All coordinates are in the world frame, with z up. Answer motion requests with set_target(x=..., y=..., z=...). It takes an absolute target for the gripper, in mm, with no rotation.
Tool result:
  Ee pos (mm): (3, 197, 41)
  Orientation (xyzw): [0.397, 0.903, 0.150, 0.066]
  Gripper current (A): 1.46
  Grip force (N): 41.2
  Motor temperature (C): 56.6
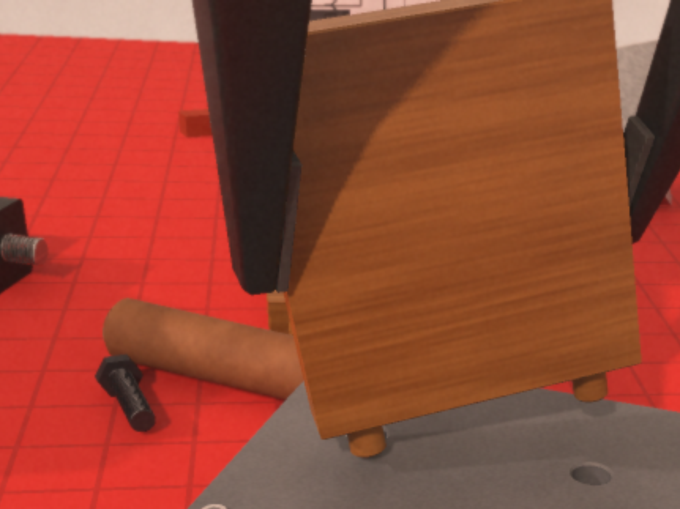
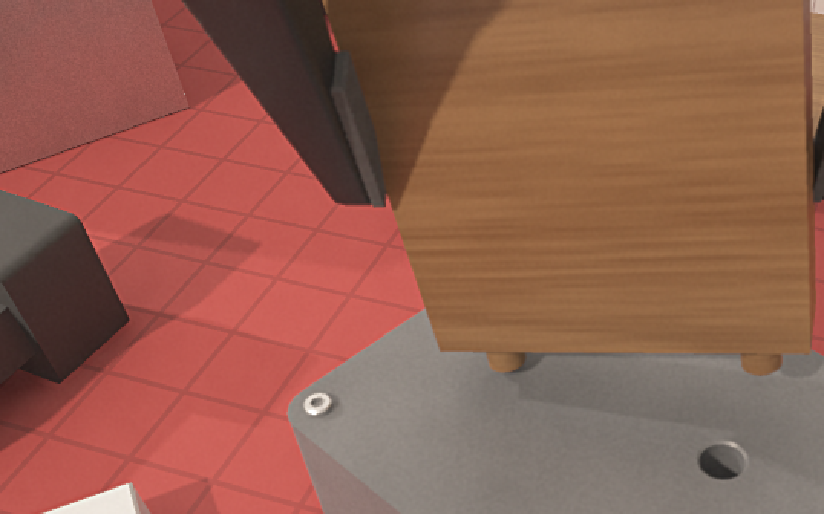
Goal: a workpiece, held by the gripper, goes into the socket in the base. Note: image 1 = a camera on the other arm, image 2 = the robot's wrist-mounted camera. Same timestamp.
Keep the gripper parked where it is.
set_target(x=3, y=197, z=41)
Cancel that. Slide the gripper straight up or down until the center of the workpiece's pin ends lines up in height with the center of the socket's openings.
set_target(x=3, y=197, z=36)
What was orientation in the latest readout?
[0.397, 0.903, 0.150, 0.066]
